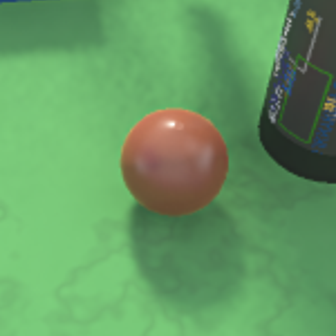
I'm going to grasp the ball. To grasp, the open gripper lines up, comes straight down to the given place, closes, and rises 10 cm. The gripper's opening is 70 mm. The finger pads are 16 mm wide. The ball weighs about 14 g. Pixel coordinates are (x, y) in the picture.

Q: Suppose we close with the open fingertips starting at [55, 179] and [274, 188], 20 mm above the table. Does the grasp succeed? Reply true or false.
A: true
